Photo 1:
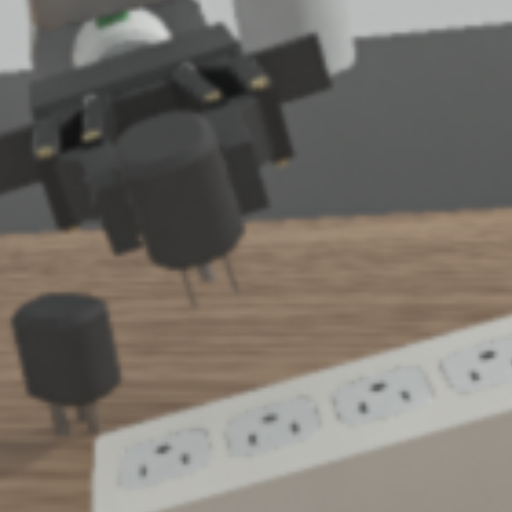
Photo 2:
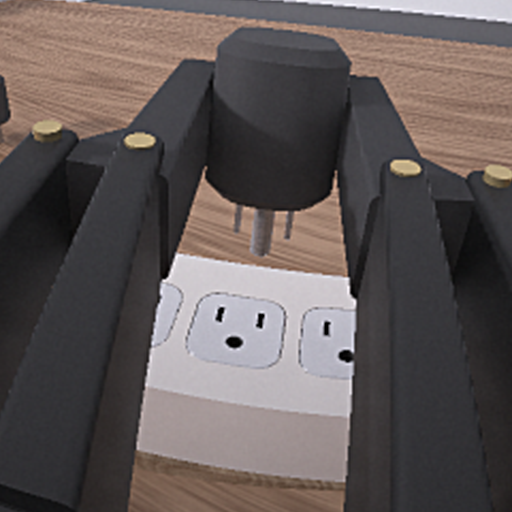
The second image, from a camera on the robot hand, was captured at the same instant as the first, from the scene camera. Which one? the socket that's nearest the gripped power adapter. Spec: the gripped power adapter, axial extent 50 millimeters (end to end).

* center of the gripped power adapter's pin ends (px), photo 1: [211, 288]
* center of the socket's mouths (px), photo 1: [272, 426]
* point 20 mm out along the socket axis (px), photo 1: [253, 366]
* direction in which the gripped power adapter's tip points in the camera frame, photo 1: [0.30, 0.85, 0.44]
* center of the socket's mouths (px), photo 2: [237, 328]
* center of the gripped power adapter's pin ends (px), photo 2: [261, 241]
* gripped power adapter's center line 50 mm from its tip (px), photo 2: [286, 39]
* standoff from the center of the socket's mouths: 43 mm
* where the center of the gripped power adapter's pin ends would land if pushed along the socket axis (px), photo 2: [249, 355]
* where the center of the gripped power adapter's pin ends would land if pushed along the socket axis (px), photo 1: [251, 417]

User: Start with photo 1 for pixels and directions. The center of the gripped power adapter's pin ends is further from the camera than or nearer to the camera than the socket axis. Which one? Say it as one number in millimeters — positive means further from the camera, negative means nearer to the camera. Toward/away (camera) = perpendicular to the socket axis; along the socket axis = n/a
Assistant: 11

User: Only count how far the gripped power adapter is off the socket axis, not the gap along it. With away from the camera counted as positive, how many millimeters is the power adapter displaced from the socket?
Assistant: 11 mm

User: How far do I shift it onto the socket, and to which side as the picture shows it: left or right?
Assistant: 5 mm to the right

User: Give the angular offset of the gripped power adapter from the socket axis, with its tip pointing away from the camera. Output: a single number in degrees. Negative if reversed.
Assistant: 8

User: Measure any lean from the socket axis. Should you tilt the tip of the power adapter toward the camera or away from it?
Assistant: toward

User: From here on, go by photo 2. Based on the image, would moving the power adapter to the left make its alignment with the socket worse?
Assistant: No

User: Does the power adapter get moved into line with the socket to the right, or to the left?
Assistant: left
